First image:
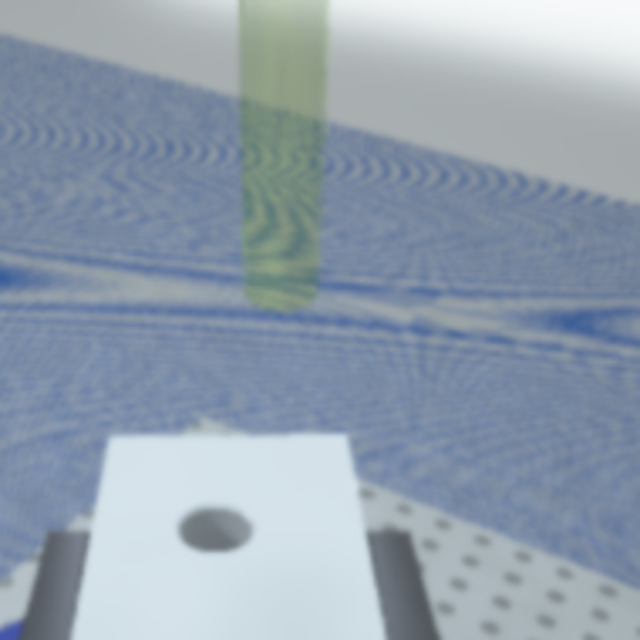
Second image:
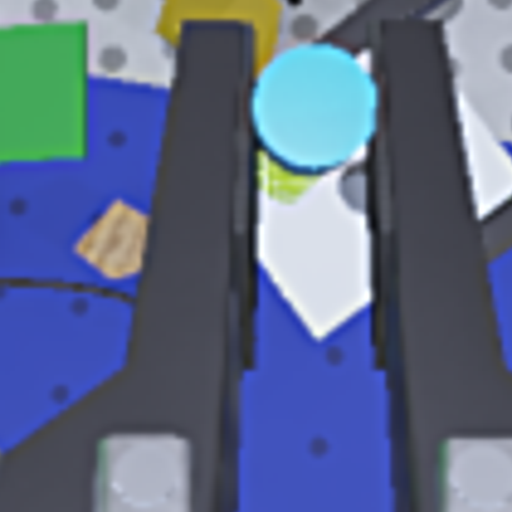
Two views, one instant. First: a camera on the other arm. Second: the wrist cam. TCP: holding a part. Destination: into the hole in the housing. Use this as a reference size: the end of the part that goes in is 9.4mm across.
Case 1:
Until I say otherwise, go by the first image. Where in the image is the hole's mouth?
(215, 527)
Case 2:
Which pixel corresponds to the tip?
(281, 296)
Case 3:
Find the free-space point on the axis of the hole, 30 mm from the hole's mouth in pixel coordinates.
(213, 320)
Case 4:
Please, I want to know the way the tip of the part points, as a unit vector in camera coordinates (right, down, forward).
[0.04, 0.76, 0.64]
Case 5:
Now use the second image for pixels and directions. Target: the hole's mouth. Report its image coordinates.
(366, 186)
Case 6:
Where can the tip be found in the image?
(286, 176)
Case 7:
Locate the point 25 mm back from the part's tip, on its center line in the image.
(291, 164)
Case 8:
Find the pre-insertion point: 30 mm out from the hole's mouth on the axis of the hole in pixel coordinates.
(373, 175)
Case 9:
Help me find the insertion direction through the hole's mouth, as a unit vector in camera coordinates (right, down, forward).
[0.04, 0.16, 0.99]
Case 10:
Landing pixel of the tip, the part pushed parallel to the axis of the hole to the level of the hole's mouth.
(289, 185)
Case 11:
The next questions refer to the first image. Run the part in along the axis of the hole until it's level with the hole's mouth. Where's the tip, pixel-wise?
(274, 479)
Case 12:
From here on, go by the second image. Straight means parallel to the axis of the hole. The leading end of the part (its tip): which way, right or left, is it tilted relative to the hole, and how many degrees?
Left, 3°
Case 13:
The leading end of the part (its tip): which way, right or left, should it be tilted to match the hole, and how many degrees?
Right, 3°
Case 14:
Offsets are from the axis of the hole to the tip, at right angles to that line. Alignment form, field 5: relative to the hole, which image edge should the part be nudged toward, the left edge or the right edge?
Right edge
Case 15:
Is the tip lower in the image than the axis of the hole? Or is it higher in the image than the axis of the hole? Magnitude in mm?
0.1 mm higher
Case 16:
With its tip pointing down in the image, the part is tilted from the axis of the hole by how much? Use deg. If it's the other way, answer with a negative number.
0
